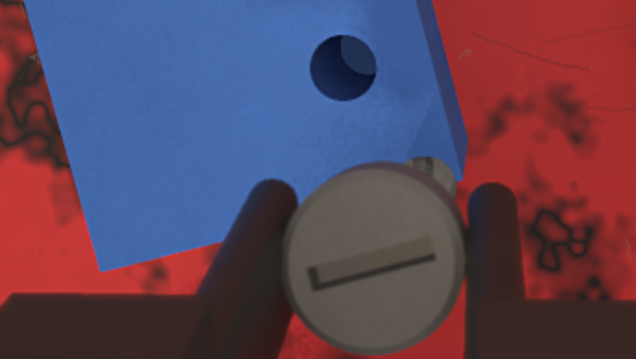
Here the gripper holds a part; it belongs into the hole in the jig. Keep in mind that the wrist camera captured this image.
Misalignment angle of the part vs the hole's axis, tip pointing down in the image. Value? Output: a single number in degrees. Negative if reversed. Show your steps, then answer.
Tip at x=425, y=187
50 mm back along its center line: x=384, y=245
If it were straight, that would be at x=397, y=284
The difference has a component of 39.1 px up in the image
At about 8.89 px/mm, that's 39.1 / 8.89 = 4.4 mm
Its tail end leans asin(4.4 / 50) = 5° that way, so its tip points down in the image
So: +5

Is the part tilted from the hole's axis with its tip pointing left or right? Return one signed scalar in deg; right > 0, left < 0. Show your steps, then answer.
Tip at x=425, y=187
50 mm back along its center line: x=384, y=245
If it were straight, that would be at x=397, y=284
The difference has a component of 13.1 px left
At about 9.02 px/mm, that's 13.1 / 9.02 = 1.5 mm
Its tail end leans asin(1.5 / 50) = 2° that way, so its tip points right
So: +2

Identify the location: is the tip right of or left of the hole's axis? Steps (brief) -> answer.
Tip at x=425, y=187, hole at x=343, y=68
Gap along the axis ≈ 6.8 mm
Pushed straight in, it lands at x=427, y=177
Its miss has a component of 84.0 px right
Scale that way ≈ 6.25 px/mm
Offset = 84.0 / 6.25 = 13.4 mm
So: Right

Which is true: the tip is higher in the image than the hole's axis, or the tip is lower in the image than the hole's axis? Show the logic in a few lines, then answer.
Tip at x=425, y=187, hole at x=343, y=68
Gap along the axis ≈ 6.8 mm
Pushed straight in, it lands at x=427, y=177
Its miss has a component of 109.8 px down in the image
Scale that way ≈ 6.19 px/mm
Offset = 109.8 / 6.19 = 17.7 mm
So: Lower

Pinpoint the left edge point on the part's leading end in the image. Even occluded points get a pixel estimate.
x=394, y=186

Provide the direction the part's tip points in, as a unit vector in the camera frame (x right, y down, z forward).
[0.03, 0.04, 1.00]

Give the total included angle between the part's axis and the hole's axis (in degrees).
5
